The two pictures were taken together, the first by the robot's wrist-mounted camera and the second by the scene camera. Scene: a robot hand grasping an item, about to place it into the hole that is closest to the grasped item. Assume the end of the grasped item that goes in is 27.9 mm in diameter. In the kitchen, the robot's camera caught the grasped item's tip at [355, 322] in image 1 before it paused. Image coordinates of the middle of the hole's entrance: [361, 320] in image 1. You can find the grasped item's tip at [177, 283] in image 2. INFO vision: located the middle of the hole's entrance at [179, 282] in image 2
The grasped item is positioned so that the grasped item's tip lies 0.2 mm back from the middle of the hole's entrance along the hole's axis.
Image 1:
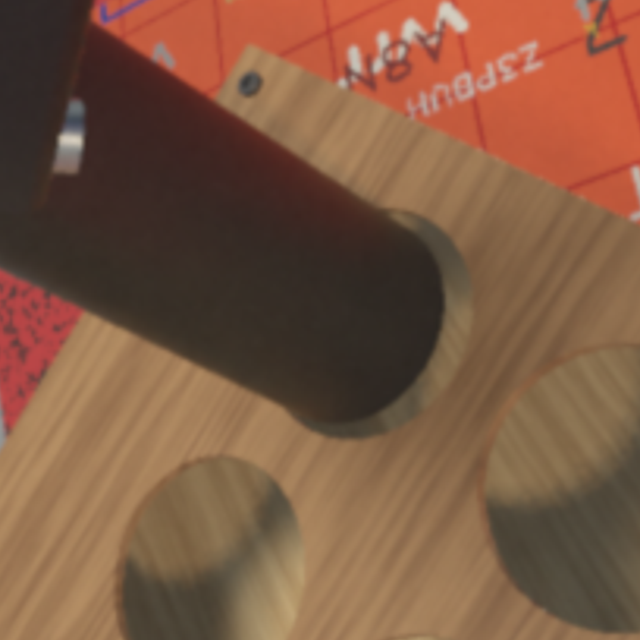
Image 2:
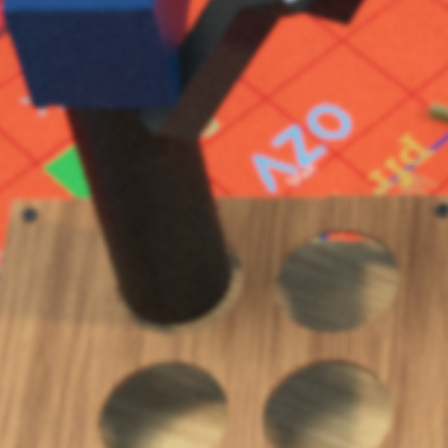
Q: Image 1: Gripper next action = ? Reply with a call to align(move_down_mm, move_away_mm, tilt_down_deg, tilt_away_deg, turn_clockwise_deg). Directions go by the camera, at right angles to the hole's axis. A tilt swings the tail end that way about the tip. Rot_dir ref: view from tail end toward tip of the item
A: align(-0.6, -0.6, 0, 0, 0)
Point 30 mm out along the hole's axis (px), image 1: [218, 238]
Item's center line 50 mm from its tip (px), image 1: [98, 176]
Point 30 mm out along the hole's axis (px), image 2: [160, 210]
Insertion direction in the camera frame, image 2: [0.01, 0.60, 0.80]
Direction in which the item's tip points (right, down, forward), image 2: [0.01, 0.60, 0.80]
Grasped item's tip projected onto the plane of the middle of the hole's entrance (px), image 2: [177, 284]
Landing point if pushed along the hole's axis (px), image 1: [356, 322]
